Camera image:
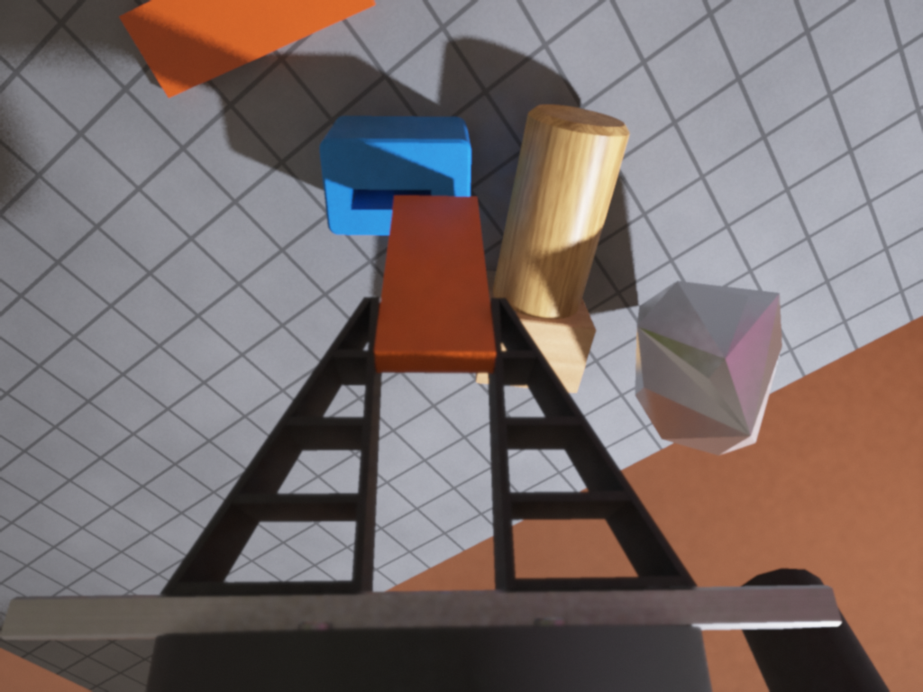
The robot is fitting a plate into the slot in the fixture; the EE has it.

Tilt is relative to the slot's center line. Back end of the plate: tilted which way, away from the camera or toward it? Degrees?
Away from the camera, 7°
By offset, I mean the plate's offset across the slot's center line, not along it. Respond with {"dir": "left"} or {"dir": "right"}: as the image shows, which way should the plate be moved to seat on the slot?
{"dir": "left"}
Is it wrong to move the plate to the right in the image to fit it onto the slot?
Yes
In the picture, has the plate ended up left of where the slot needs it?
No
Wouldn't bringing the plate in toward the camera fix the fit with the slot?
No
